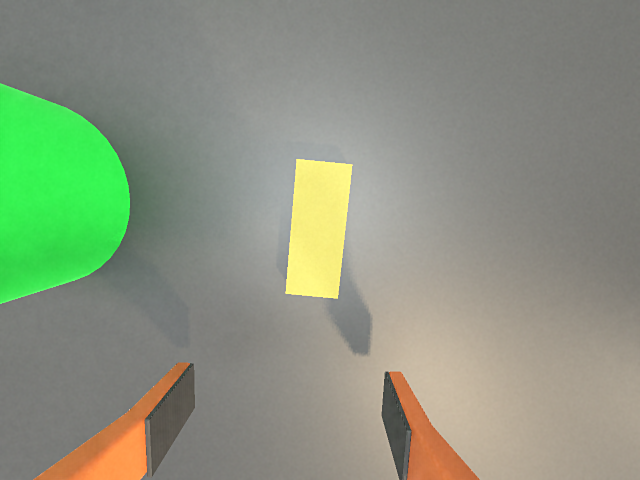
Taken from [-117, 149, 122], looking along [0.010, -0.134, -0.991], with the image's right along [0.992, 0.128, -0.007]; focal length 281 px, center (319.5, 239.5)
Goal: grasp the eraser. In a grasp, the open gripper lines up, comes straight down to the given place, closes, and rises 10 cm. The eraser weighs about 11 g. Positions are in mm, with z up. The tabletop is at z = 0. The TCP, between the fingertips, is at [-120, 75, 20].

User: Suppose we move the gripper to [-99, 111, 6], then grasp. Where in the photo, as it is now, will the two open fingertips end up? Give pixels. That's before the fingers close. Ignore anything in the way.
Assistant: [265, 292] and [438, 299]

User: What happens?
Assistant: It's held firmly, and lifts cleanly.
